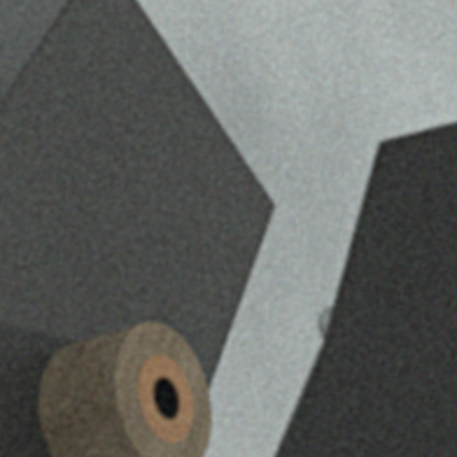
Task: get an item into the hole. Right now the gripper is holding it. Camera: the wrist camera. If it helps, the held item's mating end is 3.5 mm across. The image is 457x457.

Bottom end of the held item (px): (324, 329)
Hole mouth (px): (166, 398)
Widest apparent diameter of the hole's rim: 45 px
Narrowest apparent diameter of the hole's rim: 26 px
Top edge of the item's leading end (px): (321, 314)
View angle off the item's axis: 67.6 degrees
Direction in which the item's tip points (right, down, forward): [-0.95, 0.22, 0.20]
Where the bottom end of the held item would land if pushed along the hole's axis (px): (159, 373)

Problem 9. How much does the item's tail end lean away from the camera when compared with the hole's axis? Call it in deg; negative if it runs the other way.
4.8
